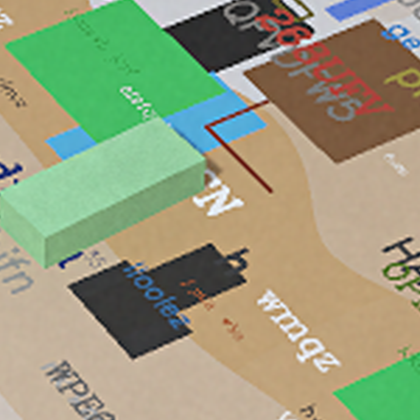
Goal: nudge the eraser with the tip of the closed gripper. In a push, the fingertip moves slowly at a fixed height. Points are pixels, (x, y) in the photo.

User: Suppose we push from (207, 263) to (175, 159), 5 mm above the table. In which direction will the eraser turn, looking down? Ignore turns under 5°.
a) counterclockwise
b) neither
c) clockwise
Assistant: a
